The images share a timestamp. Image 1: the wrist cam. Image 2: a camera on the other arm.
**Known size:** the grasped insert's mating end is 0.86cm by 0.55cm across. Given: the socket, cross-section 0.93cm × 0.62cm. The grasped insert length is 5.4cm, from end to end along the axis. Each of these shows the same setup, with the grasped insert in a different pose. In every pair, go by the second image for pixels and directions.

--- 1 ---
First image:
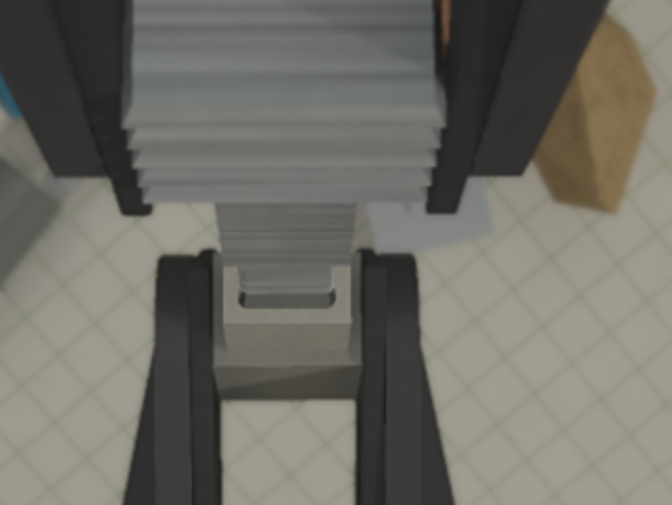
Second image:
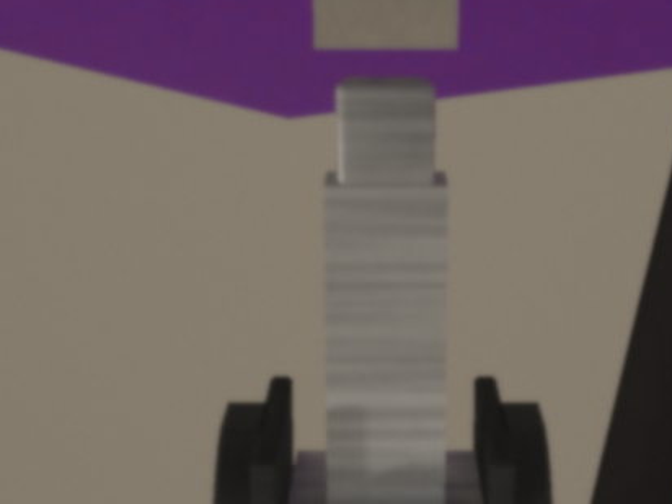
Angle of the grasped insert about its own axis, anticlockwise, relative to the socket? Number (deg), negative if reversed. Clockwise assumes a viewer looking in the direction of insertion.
0

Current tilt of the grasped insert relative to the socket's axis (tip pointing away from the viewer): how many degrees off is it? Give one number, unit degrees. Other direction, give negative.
0

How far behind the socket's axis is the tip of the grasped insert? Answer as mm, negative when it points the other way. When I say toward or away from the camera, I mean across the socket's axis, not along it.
0.0
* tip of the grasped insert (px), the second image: [385, 80]

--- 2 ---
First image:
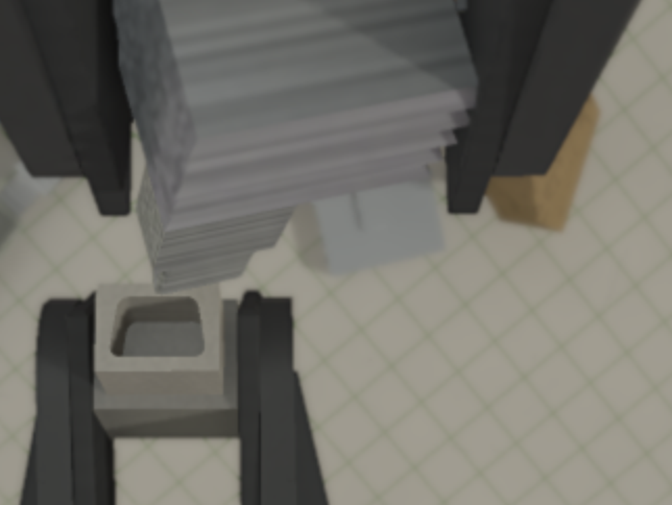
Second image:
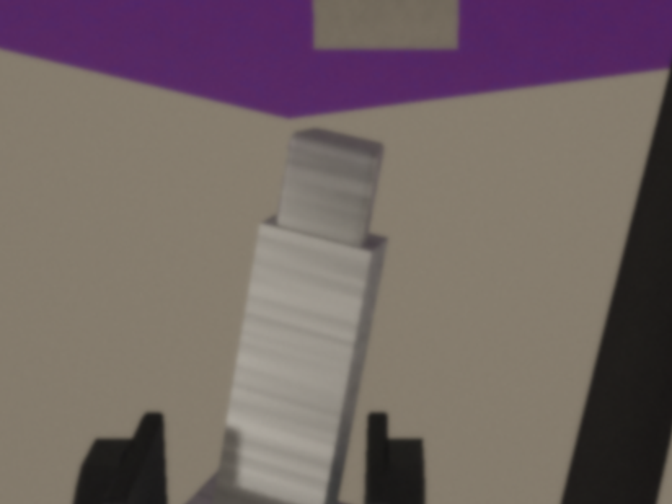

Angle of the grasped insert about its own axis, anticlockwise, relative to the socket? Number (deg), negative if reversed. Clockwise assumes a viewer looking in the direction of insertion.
+15

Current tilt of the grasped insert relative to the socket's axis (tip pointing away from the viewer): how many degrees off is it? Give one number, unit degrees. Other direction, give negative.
+1

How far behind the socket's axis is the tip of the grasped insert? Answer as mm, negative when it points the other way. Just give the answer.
+3.8
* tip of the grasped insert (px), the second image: [341, 139]

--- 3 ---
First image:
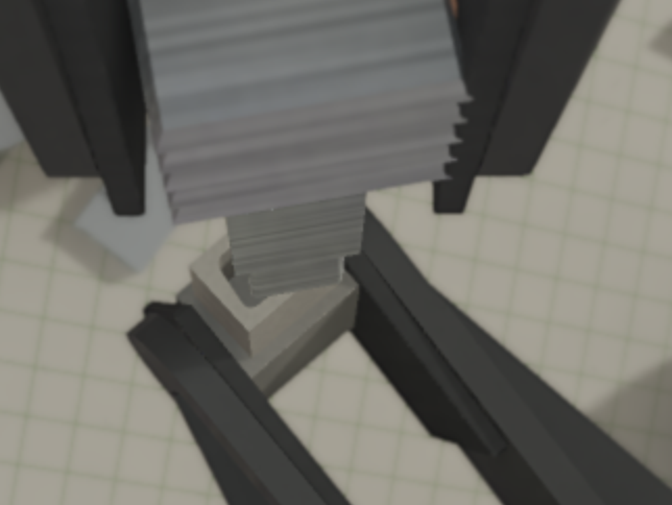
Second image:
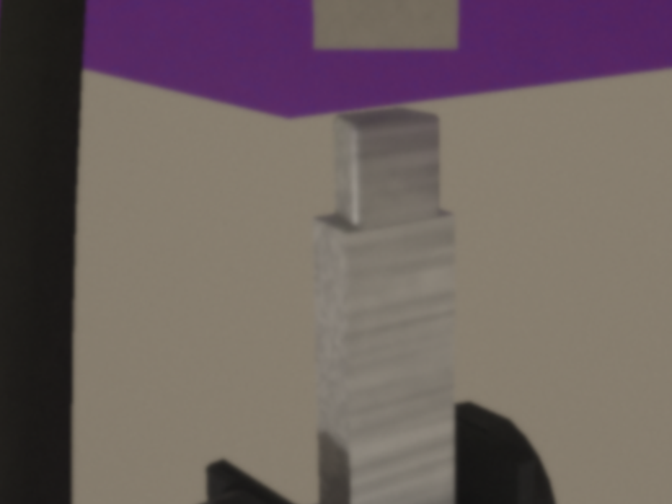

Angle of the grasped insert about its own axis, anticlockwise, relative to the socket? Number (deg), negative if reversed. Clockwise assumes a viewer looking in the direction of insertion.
-31

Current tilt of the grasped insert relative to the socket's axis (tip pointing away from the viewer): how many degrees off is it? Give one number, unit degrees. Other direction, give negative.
0

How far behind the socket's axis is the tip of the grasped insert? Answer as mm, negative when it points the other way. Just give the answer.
-3.7
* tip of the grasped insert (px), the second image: [383, 115]

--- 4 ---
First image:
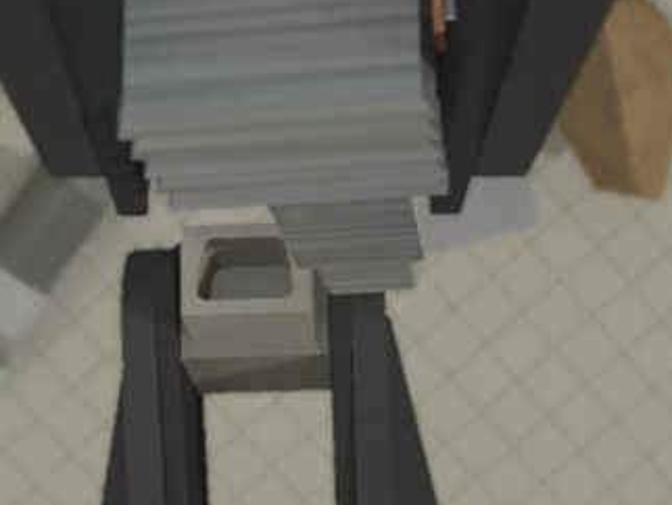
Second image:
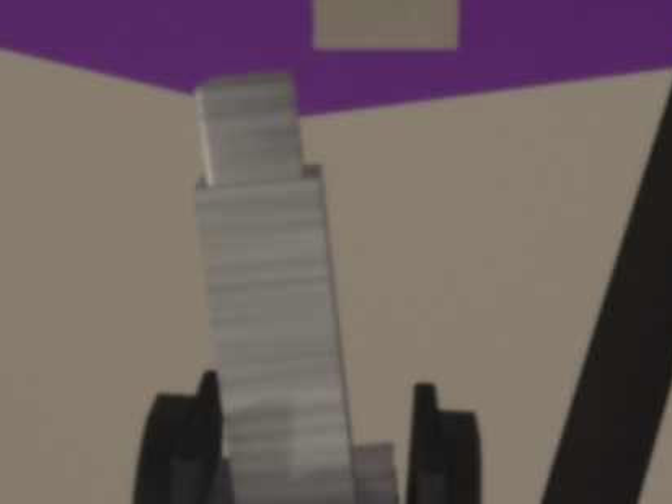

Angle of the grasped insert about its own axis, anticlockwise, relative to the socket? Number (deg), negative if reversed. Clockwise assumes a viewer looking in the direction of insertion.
0

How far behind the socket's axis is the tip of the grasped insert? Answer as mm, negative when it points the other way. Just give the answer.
-0.4
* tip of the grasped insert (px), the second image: [246, 77]

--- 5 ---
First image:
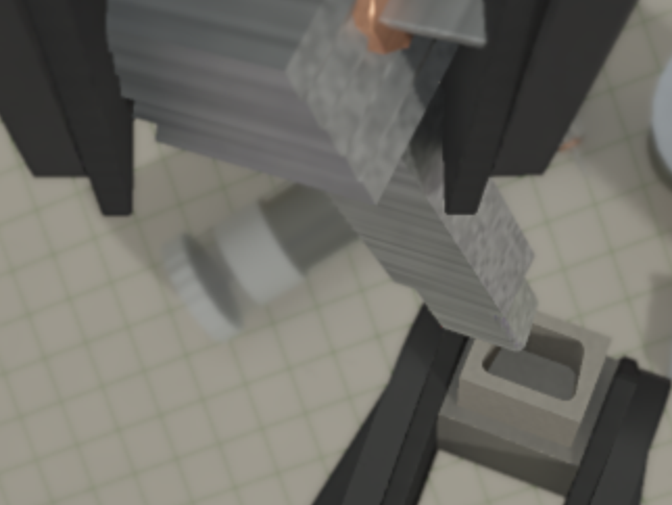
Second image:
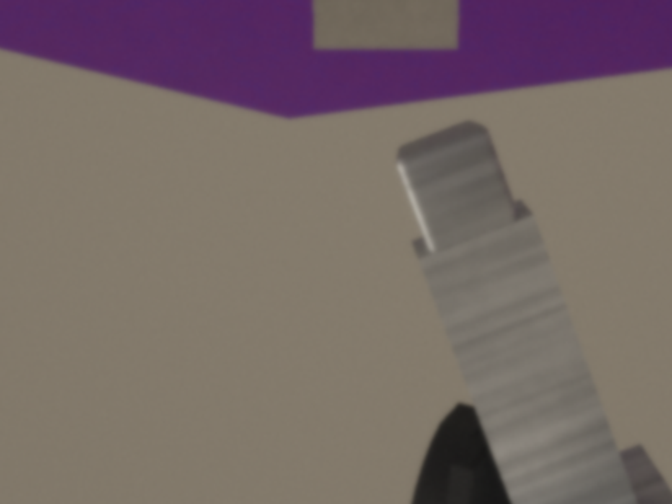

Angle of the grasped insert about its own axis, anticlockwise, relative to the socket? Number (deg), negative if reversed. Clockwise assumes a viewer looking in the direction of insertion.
-5

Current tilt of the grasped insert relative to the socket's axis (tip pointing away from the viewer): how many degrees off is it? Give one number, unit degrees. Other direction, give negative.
-1

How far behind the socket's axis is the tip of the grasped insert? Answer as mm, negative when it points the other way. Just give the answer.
-0.2
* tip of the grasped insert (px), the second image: [437, 138]
